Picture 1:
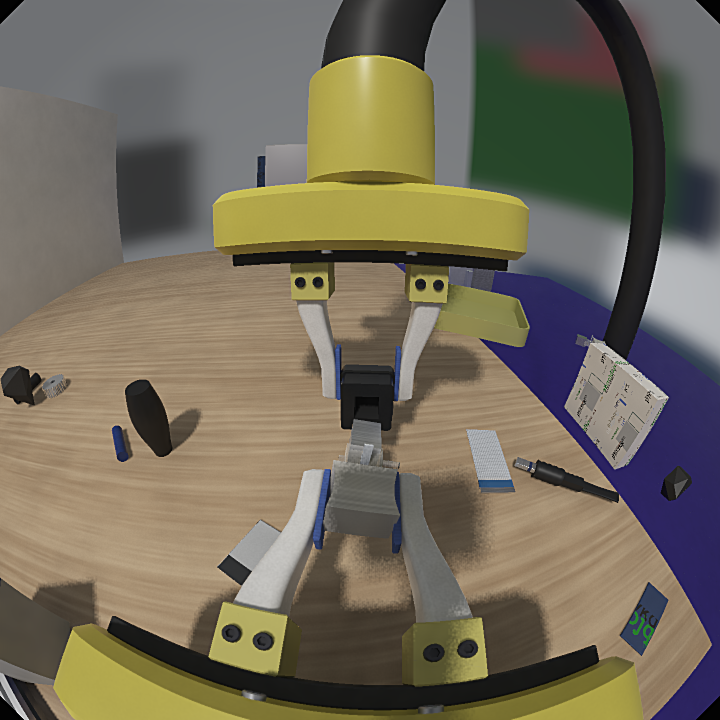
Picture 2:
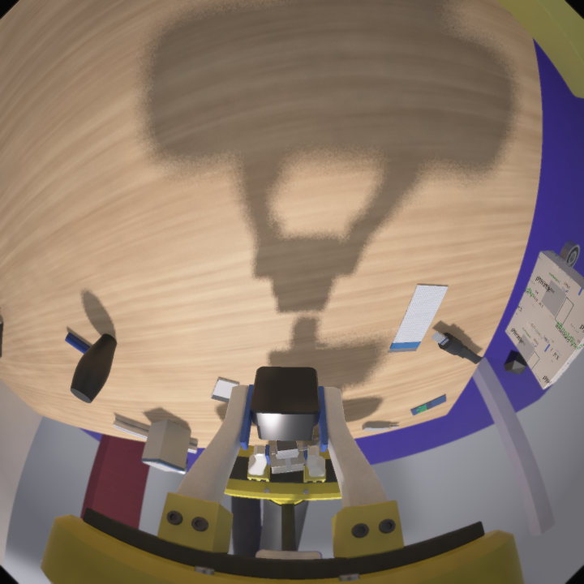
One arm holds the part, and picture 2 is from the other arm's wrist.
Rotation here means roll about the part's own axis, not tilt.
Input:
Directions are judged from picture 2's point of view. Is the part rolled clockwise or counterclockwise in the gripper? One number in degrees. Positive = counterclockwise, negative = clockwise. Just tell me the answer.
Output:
9.3
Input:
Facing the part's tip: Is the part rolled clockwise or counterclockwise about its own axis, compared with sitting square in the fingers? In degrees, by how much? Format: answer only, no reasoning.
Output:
Counterclockwise, 9.3°
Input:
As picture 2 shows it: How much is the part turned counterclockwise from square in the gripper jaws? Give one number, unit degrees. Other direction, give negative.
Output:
9.3
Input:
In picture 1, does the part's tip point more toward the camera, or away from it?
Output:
Away
